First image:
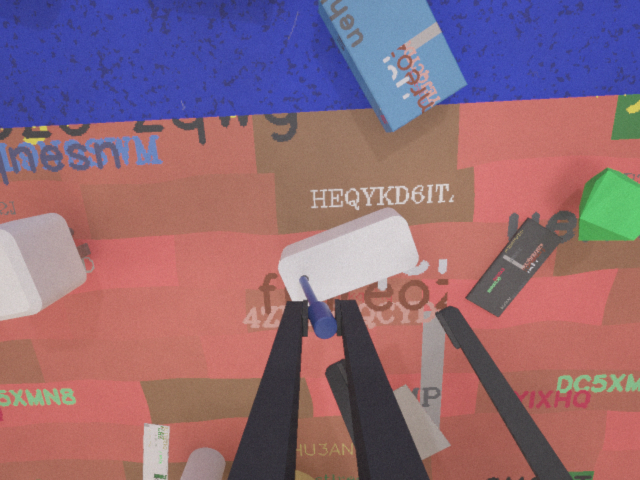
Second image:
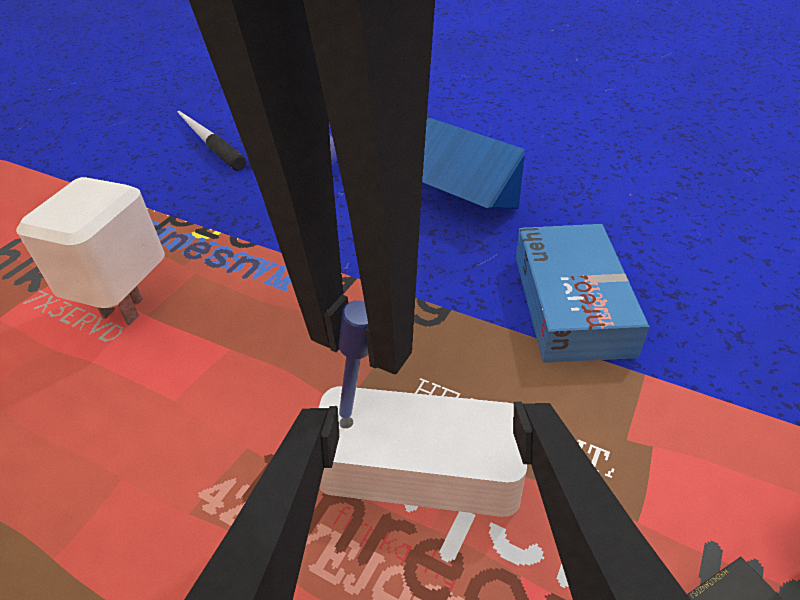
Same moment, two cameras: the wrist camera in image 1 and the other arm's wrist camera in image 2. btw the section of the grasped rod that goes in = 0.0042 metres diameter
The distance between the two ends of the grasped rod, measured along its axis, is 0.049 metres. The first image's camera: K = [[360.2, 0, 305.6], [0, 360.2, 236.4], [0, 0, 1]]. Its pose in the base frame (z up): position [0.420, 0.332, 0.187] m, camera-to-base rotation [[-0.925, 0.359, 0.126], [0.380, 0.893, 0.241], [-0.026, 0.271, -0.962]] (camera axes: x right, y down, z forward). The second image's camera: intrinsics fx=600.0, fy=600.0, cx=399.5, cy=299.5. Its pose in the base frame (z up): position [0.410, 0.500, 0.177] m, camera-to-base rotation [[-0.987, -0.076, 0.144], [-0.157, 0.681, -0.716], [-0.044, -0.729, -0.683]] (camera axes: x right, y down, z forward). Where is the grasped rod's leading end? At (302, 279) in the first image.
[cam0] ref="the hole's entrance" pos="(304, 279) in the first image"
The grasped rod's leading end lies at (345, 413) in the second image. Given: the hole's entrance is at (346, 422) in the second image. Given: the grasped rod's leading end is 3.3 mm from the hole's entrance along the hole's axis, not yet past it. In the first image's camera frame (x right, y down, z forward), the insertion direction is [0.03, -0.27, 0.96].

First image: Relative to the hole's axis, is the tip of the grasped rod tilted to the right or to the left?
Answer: left

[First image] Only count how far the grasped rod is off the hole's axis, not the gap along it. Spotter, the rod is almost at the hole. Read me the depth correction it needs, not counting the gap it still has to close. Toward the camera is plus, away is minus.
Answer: -1 mm

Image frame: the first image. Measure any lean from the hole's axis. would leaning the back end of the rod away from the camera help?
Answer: yes

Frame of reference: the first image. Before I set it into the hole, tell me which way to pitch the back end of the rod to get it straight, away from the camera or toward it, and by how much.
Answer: Away from the camera by 2°
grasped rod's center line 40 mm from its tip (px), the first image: (320, 317)
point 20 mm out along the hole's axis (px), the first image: (303, 296)
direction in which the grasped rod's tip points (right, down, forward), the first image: [-0.18, -0.24, 0.95]
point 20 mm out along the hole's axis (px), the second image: (339, 382)
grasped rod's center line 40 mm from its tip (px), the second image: (357, 334)
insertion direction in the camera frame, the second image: [0.04, 0.73, 0.68]
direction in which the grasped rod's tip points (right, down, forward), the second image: [-0.14, 0.66, 0.74]
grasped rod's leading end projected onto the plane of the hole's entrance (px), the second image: (346, 419)
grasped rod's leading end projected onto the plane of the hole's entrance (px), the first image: (303, 277)
